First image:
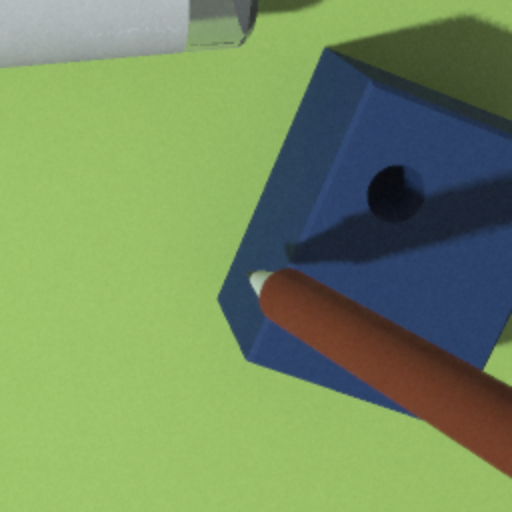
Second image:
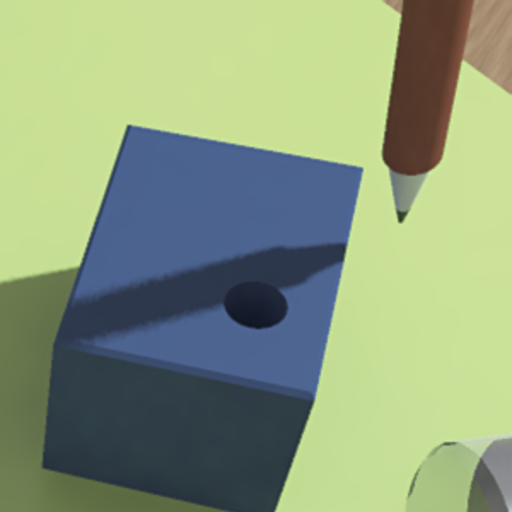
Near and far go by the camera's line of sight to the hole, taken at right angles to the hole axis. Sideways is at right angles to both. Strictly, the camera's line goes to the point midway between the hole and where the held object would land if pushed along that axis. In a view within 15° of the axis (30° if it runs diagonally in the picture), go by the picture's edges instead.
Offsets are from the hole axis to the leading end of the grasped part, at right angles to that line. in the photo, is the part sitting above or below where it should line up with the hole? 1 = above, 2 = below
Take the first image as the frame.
2
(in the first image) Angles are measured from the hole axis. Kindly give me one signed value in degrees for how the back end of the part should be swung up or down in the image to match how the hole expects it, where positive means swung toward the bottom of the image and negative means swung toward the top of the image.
+4.9°
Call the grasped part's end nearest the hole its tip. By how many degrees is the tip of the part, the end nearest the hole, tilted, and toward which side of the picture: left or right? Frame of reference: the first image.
10.7° to the left
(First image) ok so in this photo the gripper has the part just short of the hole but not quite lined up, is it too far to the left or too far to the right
too far to the left
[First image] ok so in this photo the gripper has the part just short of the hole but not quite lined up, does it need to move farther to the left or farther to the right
farther to the right
